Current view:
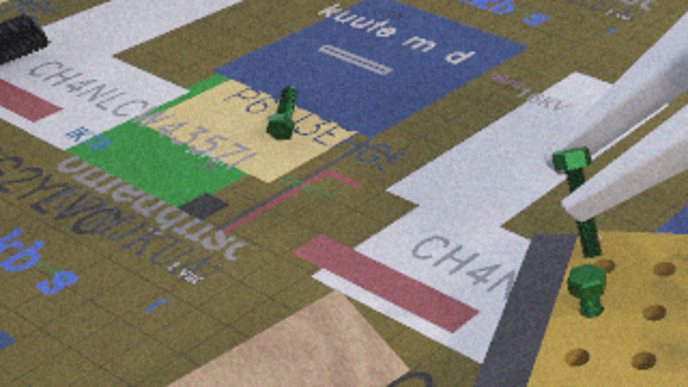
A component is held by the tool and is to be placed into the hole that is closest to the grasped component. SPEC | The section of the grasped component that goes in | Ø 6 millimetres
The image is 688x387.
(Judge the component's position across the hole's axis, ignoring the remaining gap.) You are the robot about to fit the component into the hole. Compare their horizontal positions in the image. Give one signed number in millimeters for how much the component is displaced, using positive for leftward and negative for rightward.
+2.7 mm
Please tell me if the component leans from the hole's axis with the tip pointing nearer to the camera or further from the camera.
nearer
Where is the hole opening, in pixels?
(604, 266)
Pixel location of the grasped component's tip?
(593, 256)
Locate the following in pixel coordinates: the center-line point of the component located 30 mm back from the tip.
(570, 152)
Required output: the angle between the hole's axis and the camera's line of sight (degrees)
51°
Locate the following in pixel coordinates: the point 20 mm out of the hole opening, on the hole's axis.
(596, 210)
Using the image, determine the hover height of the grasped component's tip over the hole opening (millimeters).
3.9 mm
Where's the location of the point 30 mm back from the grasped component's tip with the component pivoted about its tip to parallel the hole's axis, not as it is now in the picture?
(580, 168)
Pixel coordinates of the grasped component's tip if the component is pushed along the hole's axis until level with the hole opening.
(594, 266)
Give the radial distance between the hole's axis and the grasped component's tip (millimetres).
2.7 mm
